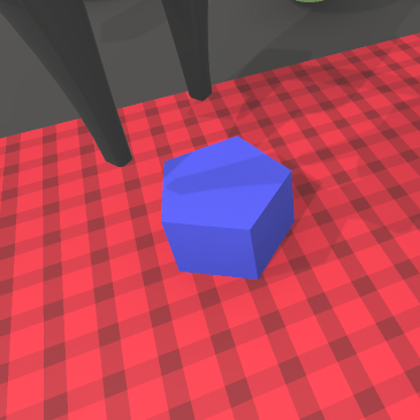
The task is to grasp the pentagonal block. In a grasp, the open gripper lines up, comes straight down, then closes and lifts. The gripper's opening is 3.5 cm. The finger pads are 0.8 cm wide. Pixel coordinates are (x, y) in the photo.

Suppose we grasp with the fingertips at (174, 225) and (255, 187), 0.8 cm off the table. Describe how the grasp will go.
A finger hits the pentagonal block on the way in.
